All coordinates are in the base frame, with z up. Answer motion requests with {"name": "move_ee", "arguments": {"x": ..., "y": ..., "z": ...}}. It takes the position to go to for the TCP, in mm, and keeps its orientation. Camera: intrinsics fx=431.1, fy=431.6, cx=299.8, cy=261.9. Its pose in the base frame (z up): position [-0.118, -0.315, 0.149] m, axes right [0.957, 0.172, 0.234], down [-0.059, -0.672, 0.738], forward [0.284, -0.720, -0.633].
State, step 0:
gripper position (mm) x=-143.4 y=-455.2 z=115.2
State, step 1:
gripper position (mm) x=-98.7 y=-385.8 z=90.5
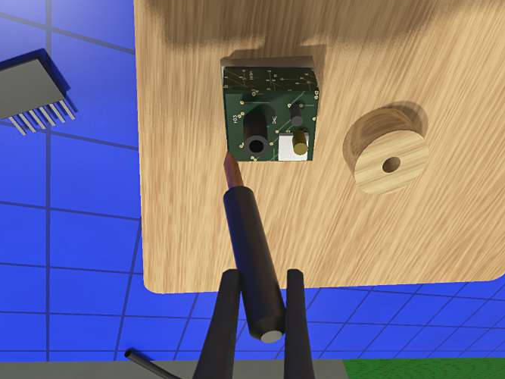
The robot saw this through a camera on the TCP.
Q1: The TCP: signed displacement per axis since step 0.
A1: x=44.7 y=69.4 z=-24.7

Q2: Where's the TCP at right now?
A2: x=-98.7 y=-385.8 z=90.5

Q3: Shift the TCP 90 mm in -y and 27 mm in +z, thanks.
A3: {"name": "move_ee", "arguments": {"x": -98.7, "y": -475.8, "z": 117.5}}

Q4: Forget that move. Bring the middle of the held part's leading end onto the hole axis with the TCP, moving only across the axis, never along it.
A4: {"name": "move_ee", "arguments": {"x": -90.0, "y": -388.3, "z": 91.6}}
